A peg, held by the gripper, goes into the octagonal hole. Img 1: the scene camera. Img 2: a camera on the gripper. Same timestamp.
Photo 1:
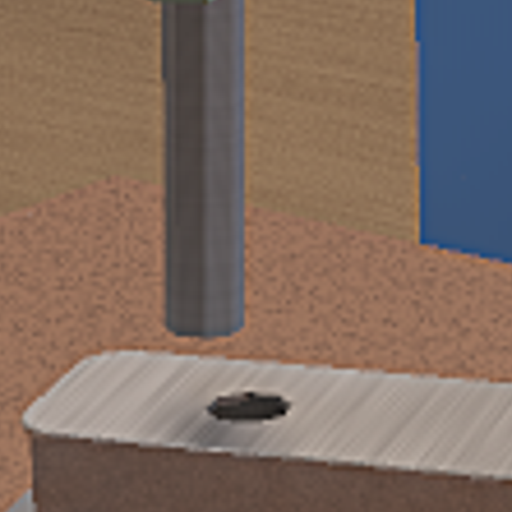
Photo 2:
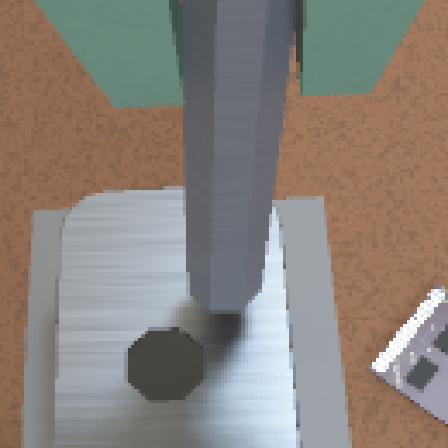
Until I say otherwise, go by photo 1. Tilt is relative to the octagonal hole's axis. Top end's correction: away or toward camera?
toward
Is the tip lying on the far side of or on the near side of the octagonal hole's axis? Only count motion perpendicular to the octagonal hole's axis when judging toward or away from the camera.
Far side
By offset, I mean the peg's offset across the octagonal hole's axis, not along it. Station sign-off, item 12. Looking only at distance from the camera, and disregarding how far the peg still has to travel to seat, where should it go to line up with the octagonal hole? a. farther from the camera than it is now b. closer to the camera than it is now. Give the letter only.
b
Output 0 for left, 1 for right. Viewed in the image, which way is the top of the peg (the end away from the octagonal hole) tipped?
1
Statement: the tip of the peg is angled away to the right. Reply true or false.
false
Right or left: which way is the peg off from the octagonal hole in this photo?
It's off to the left.
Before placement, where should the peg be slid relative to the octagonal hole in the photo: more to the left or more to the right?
It should be slid more to the right.
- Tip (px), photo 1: (204, 327)
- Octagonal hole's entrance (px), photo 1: (248, 407)
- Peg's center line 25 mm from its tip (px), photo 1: (203, 177)
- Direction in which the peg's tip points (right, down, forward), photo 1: [0.02, 0.96, 0.28]
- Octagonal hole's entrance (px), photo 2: (165, 364)
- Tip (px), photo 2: (224, 278)
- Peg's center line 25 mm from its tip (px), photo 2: (227, 202)
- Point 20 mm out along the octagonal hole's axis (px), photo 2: (153, 315)
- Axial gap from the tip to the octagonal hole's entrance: 9 mm
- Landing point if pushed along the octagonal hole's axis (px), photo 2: (225, 301)
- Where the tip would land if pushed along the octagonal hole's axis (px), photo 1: (206, 379)
